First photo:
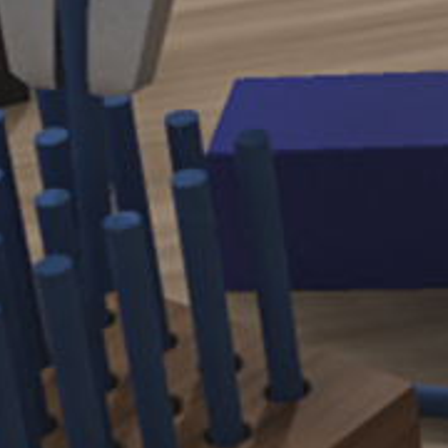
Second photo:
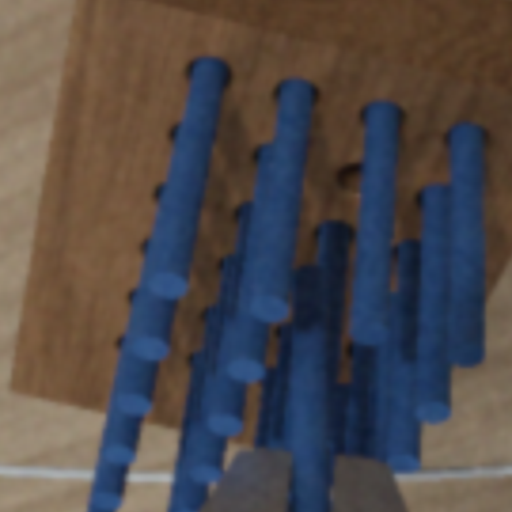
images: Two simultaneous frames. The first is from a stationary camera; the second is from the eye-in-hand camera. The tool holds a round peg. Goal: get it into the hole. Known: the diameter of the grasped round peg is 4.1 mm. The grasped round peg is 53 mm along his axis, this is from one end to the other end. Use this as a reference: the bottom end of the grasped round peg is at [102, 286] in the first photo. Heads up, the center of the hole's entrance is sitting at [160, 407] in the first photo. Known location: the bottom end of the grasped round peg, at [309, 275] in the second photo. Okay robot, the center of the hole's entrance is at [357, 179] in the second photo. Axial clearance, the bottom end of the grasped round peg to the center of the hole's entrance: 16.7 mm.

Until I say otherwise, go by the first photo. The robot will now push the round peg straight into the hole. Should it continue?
Not yet. Swing the round peg's rear end 4° left and 2° to the far side, pivoting on its leading end. Move the round peg 4.3 mm right and 2.3 mm to the near side. Then slide it straight in.
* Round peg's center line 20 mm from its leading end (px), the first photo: [89, 137]
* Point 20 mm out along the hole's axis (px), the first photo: [136, 264]
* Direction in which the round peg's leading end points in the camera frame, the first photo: [0.05, 0.84, 0.54]
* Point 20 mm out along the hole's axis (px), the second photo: [348, 296]
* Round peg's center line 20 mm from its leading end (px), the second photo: [310, 407]
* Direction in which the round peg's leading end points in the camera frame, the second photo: [0.02, -0.75, 0.66]
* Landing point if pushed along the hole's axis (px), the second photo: [319, 180]
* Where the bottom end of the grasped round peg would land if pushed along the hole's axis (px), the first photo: [123, 403]
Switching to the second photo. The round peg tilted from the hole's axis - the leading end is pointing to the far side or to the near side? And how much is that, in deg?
1° to the far side
